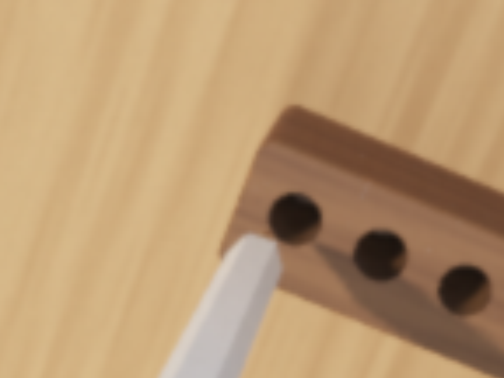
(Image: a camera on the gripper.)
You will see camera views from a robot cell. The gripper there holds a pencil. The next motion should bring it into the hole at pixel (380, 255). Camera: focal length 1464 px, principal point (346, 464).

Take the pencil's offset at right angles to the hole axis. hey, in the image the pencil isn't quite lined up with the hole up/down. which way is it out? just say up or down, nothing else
up
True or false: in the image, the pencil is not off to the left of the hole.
False
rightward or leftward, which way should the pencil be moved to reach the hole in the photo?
rightward
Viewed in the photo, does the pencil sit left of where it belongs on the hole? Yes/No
Yes
